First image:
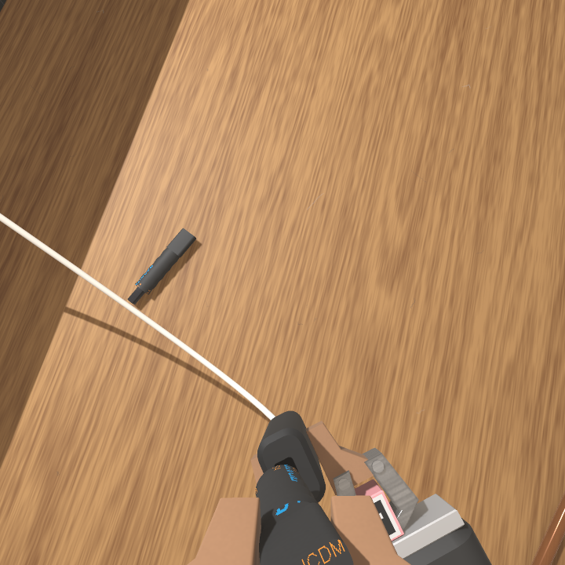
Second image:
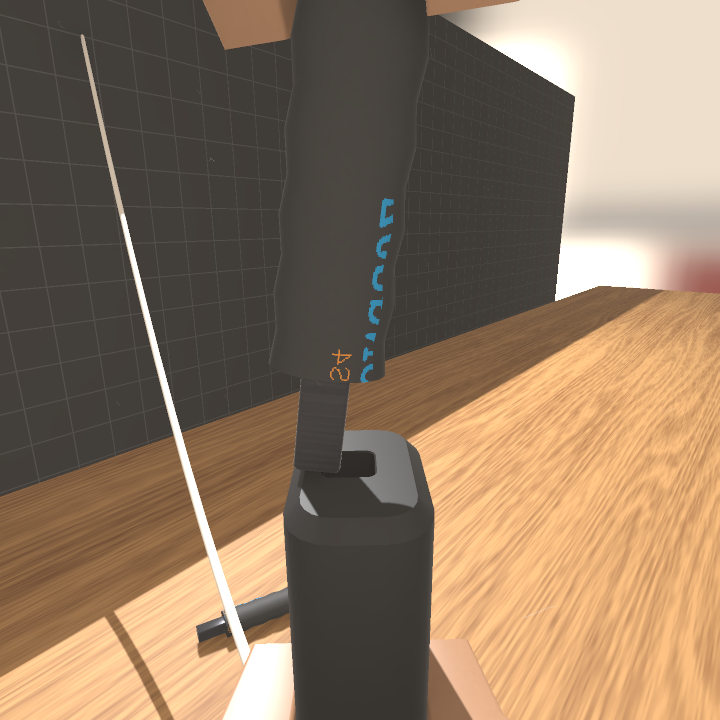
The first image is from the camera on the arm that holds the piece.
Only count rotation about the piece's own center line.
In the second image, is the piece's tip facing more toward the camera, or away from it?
away

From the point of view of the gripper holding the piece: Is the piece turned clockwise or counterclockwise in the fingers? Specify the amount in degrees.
counterclockwise, 24.8°

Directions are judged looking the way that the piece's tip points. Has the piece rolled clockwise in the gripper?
no

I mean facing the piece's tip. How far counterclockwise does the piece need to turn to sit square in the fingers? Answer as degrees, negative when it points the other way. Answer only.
24.8

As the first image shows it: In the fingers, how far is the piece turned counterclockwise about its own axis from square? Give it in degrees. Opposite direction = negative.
24.8
